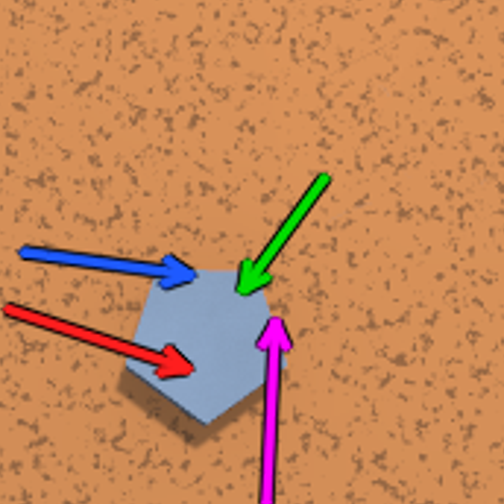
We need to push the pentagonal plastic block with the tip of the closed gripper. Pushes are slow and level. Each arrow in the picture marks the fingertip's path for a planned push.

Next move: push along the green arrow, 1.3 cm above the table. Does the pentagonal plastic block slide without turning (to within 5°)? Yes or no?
Yes
